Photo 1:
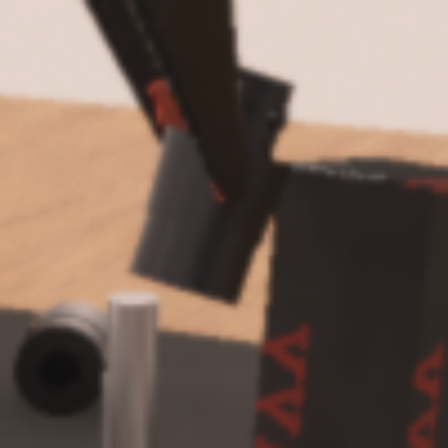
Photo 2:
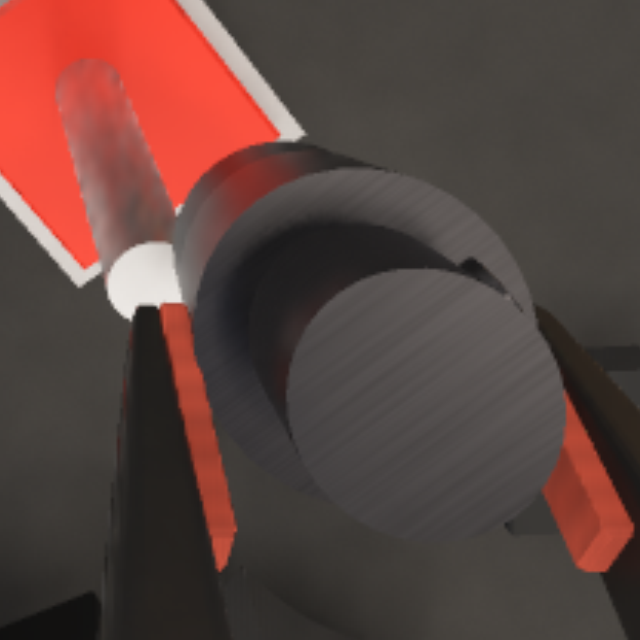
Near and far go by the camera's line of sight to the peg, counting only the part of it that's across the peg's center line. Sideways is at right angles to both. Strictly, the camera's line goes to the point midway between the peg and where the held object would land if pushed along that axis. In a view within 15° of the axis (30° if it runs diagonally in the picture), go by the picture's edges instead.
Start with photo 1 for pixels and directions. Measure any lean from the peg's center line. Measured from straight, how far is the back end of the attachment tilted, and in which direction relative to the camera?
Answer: 13°, away from the camera
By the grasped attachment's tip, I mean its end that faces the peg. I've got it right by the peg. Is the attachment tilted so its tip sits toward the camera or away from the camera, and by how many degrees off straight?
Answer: Tip toward the camera, 13°
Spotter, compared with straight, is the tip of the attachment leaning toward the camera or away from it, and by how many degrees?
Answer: Toward the camera, 13°
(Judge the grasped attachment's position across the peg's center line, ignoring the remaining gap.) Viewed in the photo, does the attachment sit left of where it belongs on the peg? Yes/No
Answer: No
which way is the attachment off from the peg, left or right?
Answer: right
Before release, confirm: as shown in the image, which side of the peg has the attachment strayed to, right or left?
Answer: Right
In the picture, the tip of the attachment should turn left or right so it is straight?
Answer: right
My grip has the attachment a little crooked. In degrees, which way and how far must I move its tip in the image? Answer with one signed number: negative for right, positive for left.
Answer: -17°
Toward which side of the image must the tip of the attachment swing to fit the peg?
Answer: Right
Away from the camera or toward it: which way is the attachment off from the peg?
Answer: toward
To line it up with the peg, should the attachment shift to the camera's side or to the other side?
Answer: the other side
